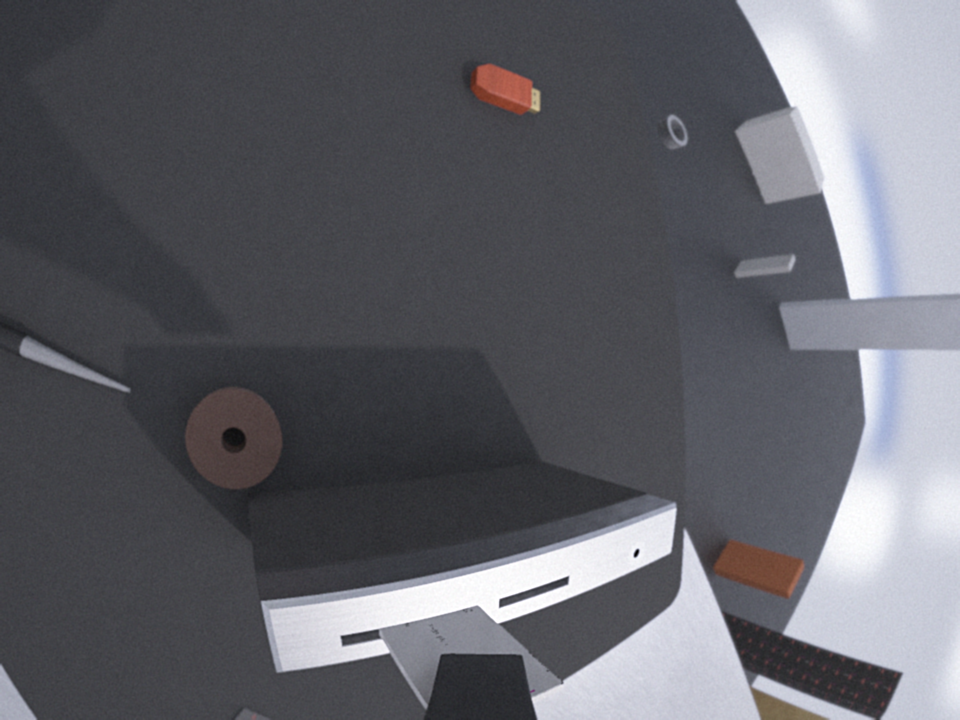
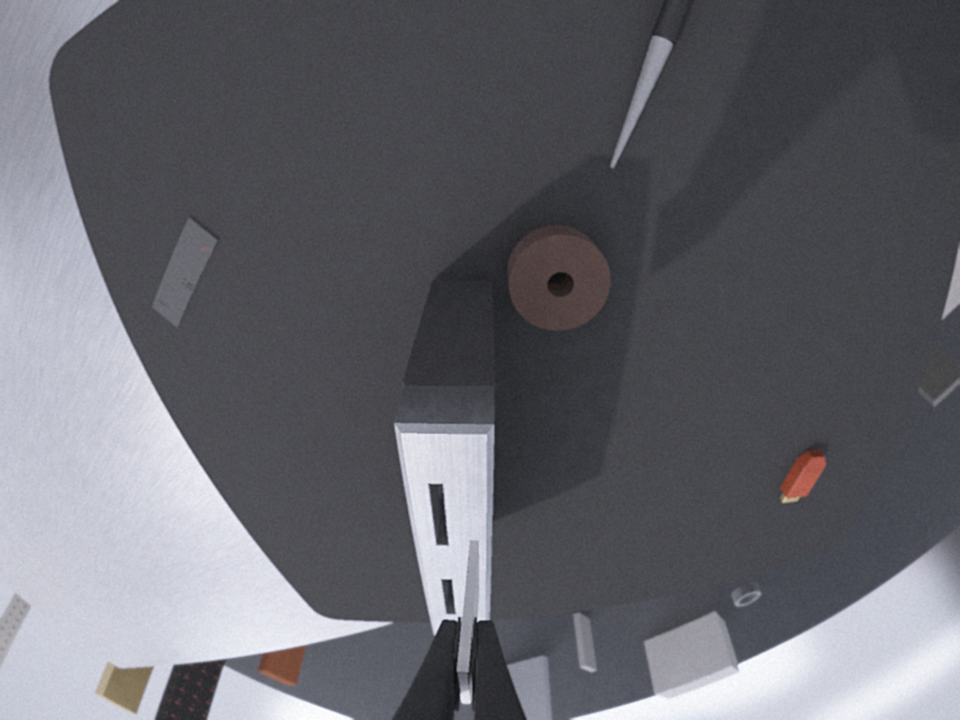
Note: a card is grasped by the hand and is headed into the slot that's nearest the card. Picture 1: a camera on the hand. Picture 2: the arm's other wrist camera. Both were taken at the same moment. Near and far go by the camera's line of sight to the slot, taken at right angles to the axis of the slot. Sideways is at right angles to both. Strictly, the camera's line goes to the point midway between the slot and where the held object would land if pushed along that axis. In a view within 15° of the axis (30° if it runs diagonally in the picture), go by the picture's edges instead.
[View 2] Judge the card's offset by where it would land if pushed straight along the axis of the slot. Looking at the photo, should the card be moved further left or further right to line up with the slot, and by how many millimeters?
Further left, 9.6 mm
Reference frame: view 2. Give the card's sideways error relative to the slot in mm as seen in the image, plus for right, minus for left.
+9.6 mm
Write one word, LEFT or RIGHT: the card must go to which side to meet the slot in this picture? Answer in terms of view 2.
LEFT
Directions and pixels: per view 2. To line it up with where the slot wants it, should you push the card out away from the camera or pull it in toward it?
Pull in
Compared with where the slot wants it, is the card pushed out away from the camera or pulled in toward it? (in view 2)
Pushed out
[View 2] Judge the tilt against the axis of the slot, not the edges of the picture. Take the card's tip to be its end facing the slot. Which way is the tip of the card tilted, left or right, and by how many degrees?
Right, 3 degrees
